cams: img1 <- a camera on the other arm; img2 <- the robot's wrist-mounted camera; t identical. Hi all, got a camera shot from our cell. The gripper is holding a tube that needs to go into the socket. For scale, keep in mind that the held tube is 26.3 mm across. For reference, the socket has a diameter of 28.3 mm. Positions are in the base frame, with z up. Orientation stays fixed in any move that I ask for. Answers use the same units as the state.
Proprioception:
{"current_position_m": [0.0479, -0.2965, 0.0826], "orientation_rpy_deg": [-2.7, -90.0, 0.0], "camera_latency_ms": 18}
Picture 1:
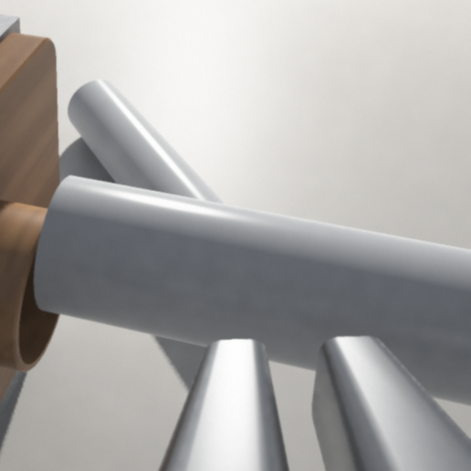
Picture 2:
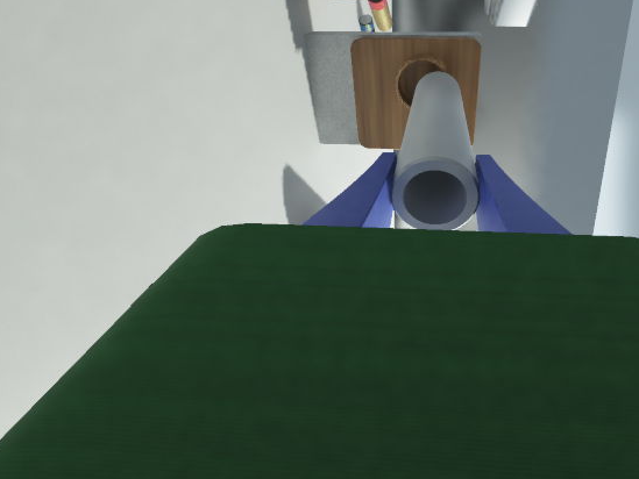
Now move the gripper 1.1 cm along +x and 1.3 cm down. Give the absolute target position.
[0.0589, -0.2965, 0.0696]
